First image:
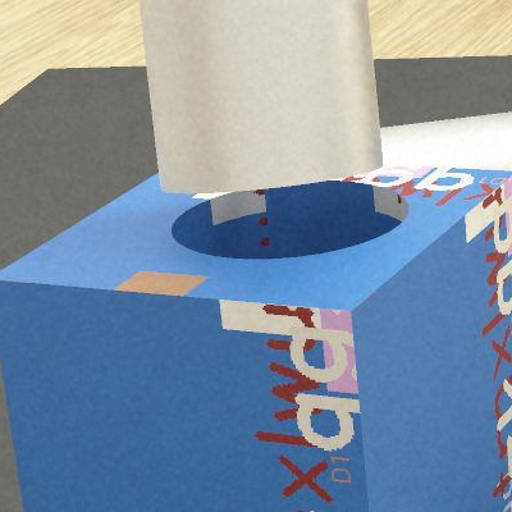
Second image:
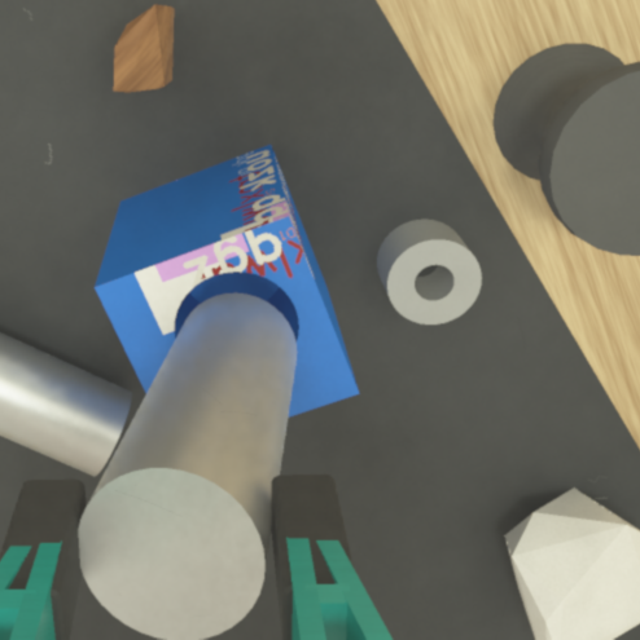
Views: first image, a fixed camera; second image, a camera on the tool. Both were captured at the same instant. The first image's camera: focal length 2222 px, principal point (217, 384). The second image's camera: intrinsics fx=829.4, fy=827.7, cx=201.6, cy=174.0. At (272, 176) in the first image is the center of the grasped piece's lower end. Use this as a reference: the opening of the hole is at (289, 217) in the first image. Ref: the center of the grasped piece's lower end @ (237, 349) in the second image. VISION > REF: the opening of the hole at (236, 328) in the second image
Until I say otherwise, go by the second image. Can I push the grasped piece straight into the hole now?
No. Swing the grasped piece's tail end 9 degrees right and 8 degrees away from the camera, pivoting on its leading end. Move the grasped piece 2.3 mm towards the camera. Then guide it straight in.

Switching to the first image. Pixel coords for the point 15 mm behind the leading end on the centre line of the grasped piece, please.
(259, 59)

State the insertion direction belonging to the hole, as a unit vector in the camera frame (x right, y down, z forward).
[0.11, 0.92, 0.38]

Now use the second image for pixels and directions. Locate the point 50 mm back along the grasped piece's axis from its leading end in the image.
(202, 455)

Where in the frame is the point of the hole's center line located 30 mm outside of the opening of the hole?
(240, 396)

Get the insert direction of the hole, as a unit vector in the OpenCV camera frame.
[0.01, -0.31, 0.95]

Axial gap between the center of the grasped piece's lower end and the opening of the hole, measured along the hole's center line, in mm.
6.3 mm

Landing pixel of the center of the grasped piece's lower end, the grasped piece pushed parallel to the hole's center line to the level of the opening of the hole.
(236, 336)

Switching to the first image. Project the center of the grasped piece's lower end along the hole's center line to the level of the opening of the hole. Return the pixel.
(276, 223)

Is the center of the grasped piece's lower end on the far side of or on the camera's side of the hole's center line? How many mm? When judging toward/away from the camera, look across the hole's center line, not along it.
camera's side, 1.5 mm

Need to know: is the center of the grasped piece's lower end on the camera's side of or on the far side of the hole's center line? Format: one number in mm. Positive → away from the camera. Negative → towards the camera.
-1.5
